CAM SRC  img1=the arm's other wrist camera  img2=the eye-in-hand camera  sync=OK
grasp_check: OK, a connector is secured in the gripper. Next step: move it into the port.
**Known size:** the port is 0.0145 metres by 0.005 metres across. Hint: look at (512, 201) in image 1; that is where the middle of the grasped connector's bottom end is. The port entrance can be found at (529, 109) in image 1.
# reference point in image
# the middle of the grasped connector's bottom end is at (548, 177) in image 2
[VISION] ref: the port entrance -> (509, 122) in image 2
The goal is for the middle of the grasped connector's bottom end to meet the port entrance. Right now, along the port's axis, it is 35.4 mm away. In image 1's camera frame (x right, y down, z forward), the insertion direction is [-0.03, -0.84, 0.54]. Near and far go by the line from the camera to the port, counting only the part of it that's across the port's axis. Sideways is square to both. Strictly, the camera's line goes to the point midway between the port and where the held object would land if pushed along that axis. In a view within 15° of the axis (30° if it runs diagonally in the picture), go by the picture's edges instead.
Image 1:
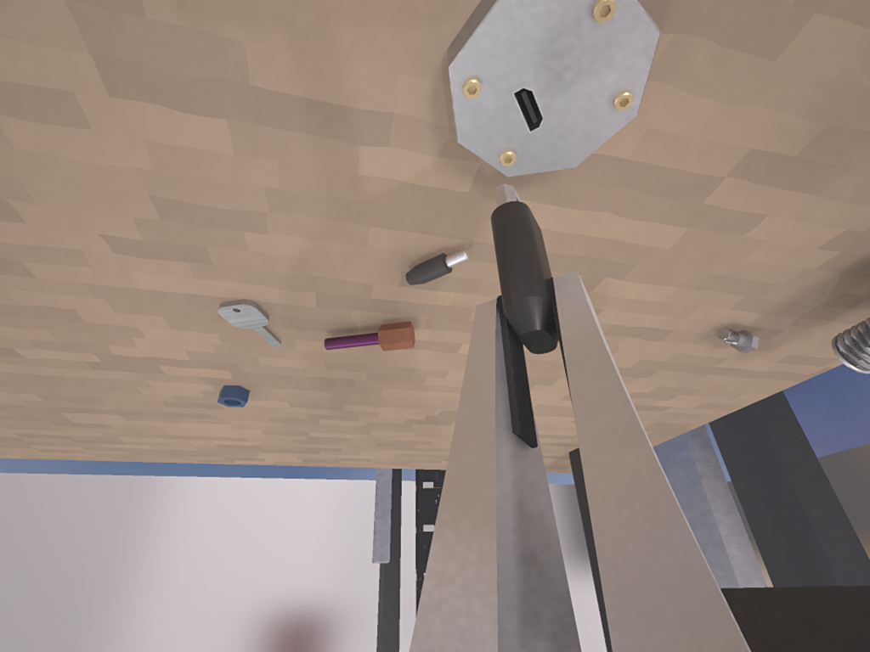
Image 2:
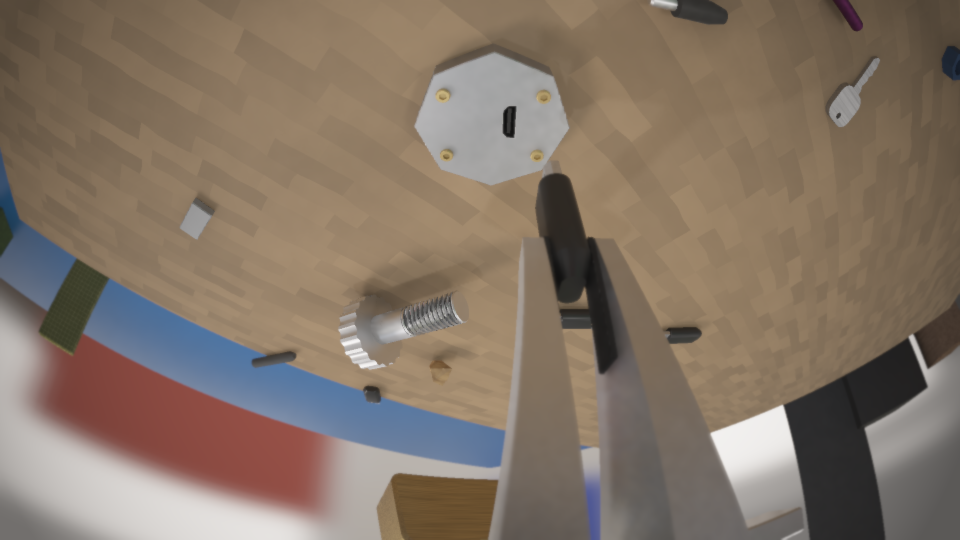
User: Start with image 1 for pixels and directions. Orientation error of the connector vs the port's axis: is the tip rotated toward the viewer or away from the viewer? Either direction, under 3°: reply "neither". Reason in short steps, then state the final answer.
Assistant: If it were straight, the connector would be seen about 43° from end-on
It's seen about 43° from end-on
Its back end leans 43 - 43 = 0°
Answer: neither

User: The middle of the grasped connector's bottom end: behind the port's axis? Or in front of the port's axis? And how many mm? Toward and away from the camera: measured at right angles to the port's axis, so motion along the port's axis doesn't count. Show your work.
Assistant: Image 1: tip at (512, 201), port at (529, 109)
Image 2: tip at (548, 177), port at (509, 122)
Let g be the gap along the axis, d the offset away from image 1's camera, and s the offset to the right in image 1
s ≈ -10.4 mm
In image 1 it looks 19.8 mm out along the axis: 0.54 g + 0.84 d + 0.06 s = 19.8
In image 2 it looks 19.1 mm out along the axis: 0.49 g - 0.82 d - 0.29 s = 19.1
Solving: g = 35.4 mm, d = 1.5 mm
Answer: Behind, 1.5 mm

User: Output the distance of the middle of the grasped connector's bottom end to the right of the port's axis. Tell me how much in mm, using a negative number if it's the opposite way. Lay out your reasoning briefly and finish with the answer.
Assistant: Tip at (512, 201), port at (529, 109)
Gap along the axis ≈ 35.4 mm
Pushed straight in, it lands at (497, 125)
Its miss has a component of 35.1 px to the left
Scale that way ≈ 3.37 px/mm
Offset = 35.1 / 3.37 = 10.4 mm
Answer: -10.4

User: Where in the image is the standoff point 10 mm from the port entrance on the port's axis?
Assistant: (535, 128)

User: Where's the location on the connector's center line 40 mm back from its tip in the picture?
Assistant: (535, 326)

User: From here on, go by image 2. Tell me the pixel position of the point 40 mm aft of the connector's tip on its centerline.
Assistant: (569, 277)

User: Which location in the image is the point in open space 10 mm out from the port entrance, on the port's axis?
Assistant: (510, 135)

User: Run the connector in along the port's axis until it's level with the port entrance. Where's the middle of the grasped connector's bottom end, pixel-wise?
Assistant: (535, 123)

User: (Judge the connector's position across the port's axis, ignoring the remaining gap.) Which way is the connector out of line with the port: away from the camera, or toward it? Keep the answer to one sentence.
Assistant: It is out of line away from the camera.
